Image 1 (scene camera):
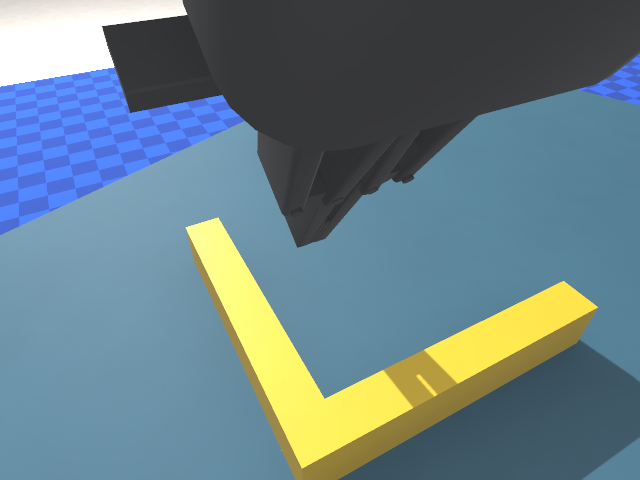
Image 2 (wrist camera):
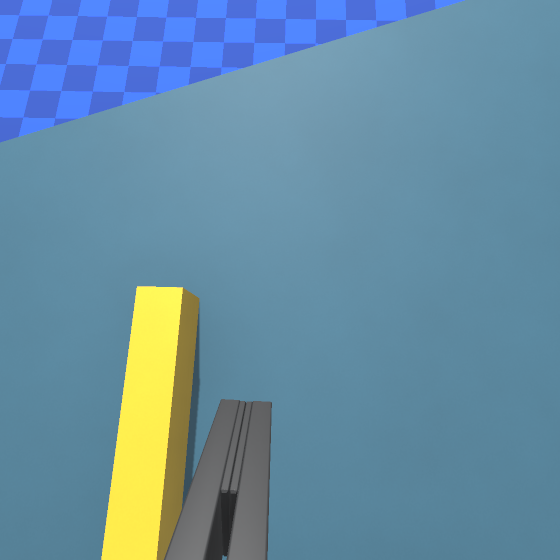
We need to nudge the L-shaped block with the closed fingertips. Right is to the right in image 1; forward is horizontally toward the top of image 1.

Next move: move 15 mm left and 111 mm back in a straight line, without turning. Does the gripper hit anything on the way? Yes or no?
No
